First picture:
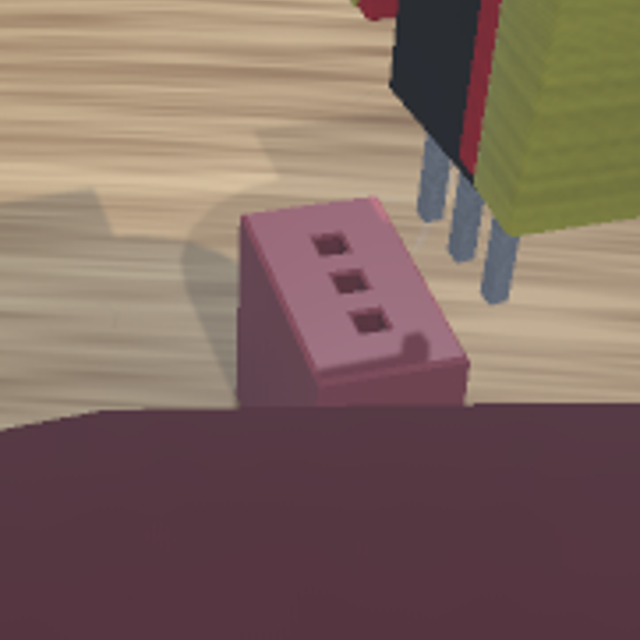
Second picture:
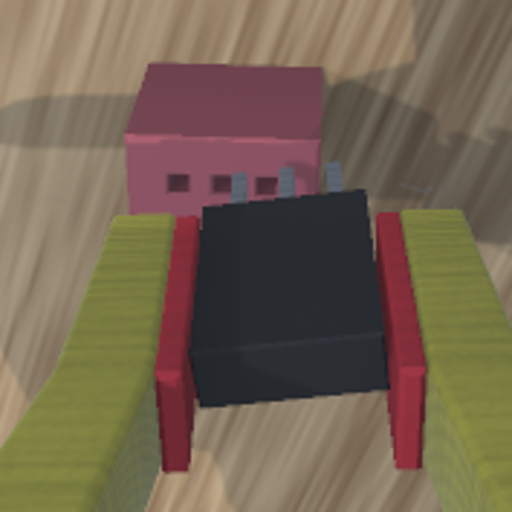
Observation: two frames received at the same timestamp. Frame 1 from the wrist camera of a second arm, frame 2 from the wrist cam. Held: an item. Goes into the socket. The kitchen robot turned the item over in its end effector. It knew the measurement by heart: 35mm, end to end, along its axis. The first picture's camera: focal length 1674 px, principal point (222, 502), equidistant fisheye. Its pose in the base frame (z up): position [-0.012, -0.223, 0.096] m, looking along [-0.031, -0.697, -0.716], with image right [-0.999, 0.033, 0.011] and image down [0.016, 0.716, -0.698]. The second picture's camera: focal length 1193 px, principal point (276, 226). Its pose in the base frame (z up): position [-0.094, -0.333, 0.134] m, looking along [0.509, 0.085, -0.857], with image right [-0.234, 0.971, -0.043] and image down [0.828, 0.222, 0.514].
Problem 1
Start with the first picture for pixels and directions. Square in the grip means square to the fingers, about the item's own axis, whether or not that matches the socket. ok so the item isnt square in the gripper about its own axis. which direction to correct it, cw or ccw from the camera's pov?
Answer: cw
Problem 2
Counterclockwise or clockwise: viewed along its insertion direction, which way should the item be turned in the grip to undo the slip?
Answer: It should be turned clockwise in the grip.
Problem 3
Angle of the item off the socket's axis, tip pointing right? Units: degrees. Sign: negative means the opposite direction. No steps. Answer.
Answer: -1
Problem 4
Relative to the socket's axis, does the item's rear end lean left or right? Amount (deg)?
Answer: 1 deg right
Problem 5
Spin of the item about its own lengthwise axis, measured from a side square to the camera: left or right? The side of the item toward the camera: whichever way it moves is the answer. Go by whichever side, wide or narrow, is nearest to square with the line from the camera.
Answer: right
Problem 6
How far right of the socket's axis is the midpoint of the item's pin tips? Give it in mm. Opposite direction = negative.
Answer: 8
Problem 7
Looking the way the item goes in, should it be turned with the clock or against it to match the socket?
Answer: With it
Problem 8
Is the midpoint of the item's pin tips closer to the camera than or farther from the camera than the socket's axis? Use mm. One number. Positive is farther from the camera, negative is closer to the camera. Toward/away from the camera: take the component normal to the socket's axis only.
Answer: -5
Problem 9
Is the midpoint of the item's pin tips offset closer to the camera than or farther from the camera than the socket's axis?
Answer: closer
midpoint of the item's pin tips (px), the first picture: (460, 255)
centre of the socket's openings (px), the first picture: (350, 281)
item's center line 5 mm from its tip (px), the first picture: (469, 202)
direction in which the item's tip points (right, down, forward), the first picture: [-0.03, 0.67, 0.74]
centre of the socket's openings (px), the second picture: (222, 186)
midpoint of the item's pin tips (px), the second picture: (286, 173)
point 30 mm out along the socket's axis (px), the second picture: (197, 341)
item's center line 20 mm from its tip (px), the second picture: (288, 275)
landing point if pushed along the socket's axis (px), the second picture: (288, 143)
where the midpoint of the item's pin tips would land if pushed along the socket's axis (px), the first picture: (451, 329)
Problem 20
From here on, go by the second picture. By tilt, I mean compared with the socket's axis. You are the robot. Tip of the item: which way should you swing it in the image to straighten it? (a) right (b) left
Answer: a
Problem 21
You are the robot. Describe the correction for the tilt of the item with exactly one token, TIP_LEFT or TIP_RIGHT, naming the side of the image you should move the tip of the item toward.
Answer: TIP_RIGHT
